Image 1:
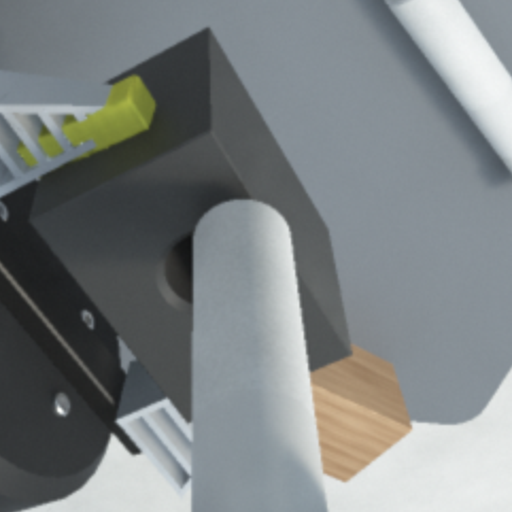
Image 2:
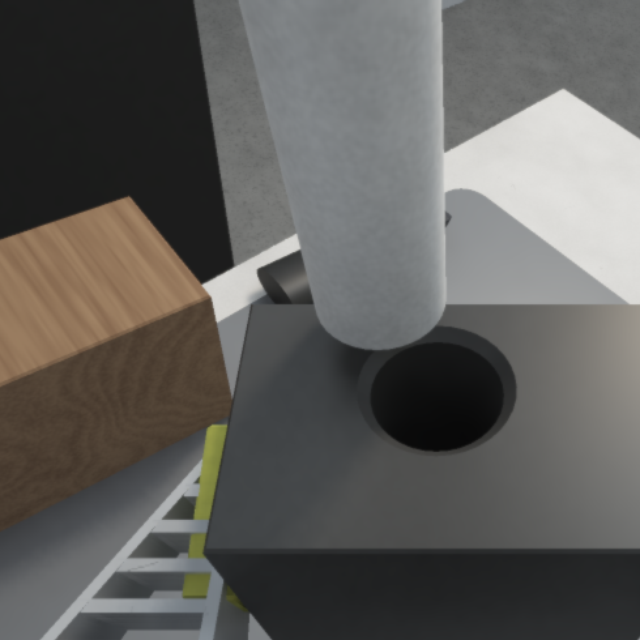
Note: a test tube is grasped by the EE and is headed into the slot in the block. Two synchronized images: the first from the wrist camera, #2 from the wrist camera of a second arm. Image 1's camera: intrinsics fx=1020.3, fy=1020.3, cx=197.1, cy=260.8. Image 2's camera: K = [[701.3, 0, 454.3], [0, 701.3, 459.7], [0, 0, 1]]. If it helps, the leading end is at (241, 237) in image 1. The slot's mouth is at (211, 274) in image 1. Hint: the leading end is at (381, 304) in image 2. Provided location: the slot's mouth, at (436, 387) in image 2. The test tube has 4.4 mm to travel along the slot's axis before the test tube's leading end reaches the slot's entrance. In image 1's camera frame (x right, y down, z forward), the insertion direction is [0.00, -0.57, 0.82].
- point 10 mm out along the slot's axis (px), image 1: (212, 308)
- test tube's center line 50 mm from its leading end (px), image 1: (255, 449)
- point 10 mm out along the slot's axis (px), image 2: (434, 334)
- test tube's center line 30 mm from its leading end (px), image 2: (351, 71)
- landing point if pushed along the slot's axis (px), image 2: (384, 327)
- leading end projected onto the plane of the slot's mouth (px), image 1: (240, 223)
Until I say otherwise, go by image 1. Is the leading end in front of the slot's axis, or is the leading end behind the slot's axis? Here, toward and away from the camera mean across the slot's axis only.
in front
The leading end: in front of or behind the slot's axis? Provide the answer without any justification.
in front
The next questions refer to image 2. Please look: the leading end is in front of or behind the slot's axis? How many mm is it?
behind, 10.4 mm
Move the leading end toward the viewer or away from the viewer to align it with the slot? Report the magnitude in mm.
toward, 10.4 mm
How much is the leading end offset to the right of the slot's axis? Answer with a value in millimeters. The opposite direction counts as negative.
-6.0
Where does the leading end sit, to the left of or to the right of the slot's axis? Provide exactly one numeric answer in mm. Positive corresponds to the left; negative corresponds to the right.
+6.0
